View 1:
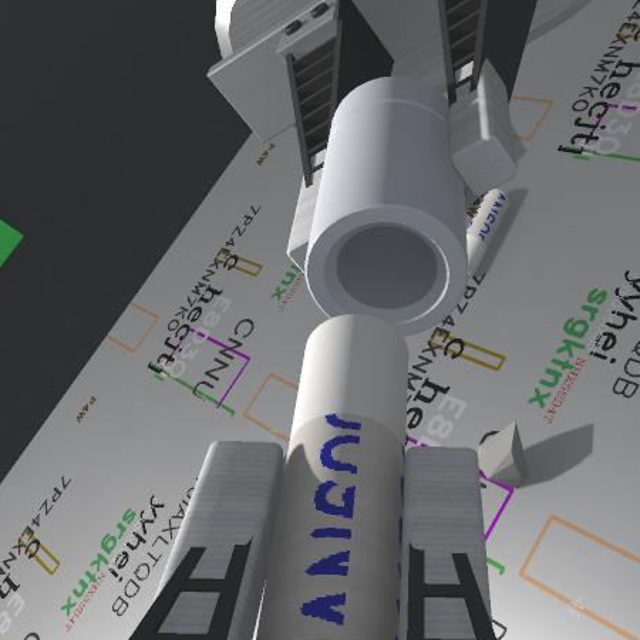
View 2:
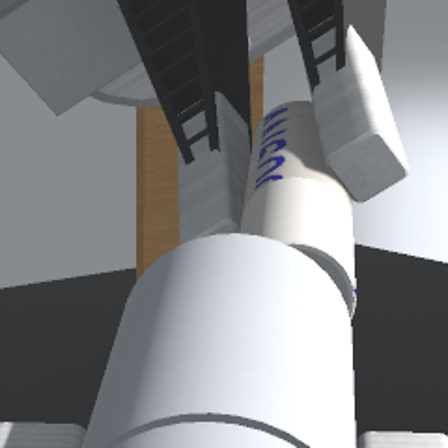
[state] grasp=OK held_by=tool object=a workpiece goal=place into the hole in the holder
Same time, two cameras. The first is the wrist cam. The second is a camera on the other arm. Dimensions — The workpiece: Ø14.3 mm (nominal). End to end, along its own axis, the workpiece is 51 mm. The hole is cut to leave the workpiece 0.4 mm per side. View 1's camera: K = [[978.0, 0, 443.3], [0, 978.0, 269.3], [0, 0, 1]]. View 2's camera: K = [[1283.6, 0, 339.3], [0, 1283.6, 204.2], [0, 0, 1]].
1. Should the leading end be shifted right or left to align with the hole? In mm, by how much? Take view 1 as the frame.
right, 3.2 mm

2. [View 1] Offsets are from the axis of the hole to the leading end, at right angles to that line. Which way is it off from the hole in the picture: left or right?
Left

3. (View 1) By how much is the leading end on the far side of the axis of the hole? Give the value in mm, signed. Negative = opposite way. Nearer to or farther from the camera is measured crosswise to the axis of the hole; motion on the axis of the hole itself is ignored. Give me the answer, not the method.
5.0
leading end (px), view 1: (357, 353)
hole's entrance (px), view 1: (386, 275)
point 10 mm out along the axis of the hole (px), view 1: (383, 317)
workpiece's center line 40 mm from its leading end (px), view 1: (332, 597)
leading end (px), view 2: (293, 300)
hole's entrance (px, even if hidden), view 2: (237, 336)
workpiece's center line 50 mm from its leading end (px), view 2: (301, 145)
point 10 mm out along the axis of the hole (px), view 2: (243, 292)
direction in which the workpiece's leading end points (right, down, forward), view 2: [0.01, 0.39, -0.92]
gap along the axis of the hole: 12.2 mm
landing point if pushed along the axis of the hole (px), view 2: (290, 353)
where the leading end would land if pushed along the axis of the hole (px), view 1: (362, 300)
